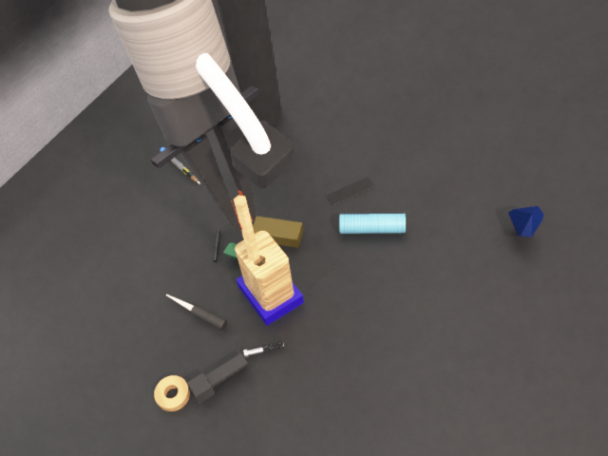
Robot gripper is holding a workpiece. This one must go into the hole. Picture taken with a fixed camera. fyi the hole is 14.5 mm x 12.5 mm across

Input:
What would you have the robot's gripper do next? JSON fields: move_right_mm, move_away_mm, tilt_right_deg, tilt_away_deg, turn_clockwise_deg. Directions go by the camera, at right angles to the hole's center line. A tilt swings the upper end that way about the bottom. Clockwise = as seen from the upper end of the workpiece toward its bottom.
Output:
{"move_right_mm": 4.6, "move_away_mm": -0.3, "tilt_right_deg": 0, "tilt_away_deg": 0, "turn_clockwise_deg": 12}

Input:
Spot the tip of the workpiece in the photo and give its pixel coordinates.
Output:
(253, 256)

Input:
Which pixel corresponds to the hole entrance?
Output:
(259, 260)

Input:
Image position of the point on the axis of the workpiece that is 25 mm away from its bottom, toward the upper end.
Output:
(250, 242)

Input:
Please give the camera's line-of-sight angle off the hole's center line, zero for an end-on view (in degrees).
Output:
34

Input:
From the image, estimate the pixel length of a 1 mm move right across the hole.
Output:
1.0

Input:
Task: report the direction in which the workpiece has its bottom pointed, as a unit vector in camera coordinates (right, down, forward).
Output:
[0.07, 0.59, 0.80]

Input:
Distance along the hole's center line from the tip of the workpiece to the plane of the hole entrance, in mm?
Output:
10 mm

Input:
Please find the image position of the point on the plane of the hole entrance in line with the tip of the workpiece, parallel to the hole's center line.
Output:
(255, 261)

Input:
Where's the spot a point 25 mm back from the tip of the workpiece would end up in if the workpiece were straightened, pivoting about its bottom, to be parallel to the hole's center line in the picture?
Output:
(250, 242)
